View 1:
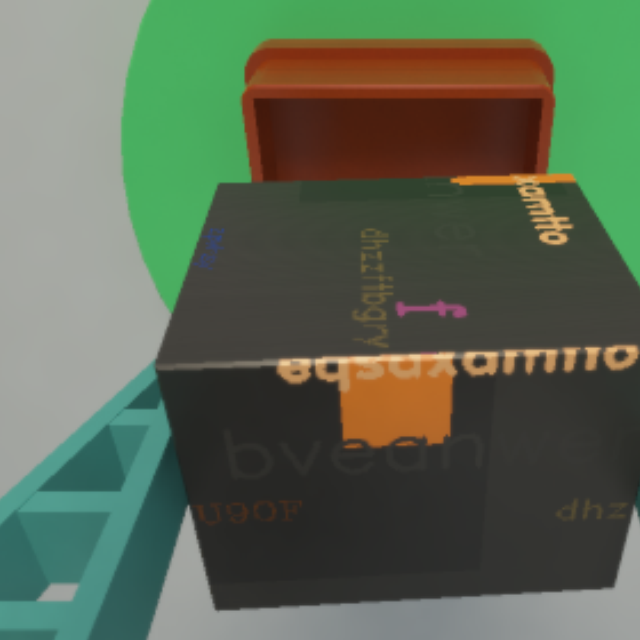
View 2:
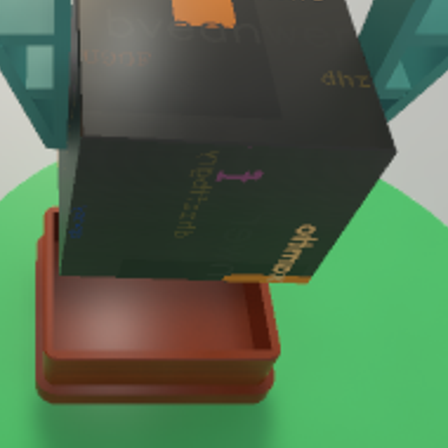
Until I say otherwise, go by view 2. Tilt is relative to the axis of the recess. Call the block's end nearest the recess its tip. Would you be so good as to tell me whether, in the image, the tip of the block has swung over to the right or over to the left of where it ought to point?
It has swung 4° over to the left.

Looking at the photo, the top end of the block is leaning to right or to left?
right
